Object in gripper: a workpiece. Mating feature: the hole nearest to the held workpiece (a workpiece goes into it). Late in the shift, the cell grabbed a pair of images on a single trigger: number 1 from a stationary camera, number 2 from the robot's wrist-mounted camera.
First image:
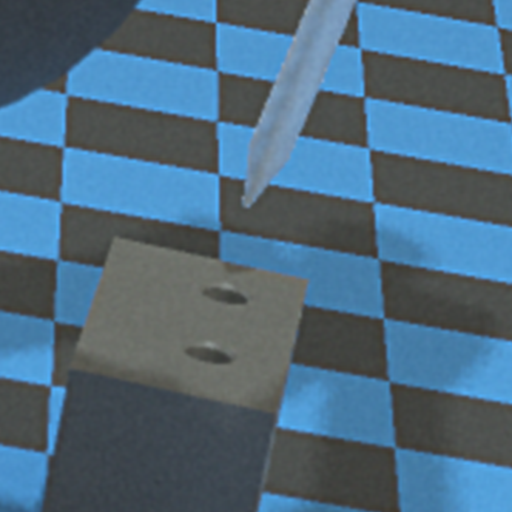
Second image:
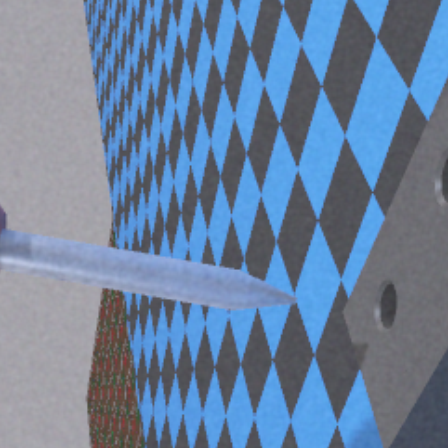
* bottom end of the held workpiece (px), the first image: (245, 206)
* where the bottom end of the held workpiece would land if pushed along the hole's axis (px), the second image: (385, 304)
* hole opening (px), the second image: (385, 306)
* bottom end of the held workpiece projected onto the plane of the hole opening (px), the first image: (227, 293)
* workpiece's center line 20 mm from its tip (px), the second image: (129, 271)
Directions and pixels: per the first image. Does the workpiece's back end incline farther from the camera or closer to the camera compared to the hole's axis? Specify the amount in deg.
0°
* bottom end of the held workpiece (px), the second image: (296, 300)
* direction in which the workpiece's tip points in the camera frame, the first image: [-0.34, 0.87, 0.36]
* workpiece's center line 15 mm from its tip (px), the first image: (293, 92)
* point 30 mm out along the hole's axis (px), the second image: (137, 295)
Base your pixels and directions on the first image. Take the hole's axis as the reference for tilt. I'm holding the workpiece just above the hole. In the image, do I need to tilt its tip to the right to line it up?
Yes
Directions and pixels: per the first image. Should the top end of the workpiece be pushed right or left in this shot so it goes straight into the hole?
Left.
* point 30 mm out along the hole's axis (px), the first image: (276, 52)
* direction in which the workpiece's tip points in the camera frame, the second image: [0.99, 0.17, 0.00]
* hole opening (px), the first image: (225, 293)
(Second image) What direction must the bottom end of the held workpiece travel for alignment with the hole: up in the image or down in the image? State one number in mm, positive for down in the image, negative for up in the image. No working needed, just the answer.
0
